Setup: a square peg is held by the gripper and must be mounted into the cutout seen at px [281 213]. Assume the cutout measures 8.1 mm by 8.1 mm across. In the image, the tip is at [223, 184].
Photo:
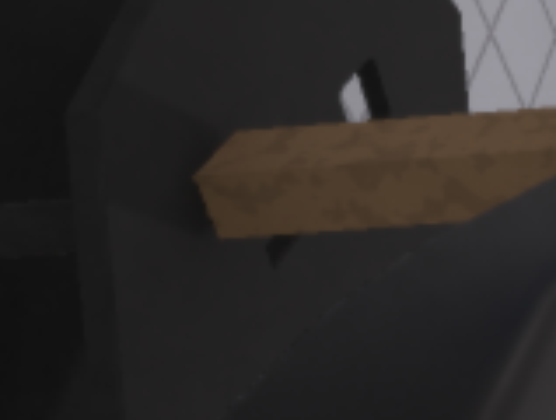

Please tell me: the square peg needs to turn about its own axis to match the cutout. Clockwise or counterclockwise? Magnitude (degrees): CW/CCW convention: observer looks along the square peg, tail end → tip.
0°
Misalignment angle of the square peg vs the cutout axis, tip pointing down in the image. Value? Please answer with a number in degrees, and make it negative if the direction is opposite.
0
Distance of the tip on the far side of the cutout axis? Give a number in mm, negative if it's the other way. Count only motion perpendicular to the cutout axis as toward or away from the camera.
-12
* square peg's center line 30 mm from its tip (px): [504, 163]
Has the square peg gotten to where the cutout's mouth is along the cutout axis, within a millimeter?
yes
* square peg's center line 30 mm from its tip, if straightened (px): [507, 163]
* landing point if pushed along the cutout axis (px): [216, 185]
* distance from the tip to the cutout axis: 12 mm
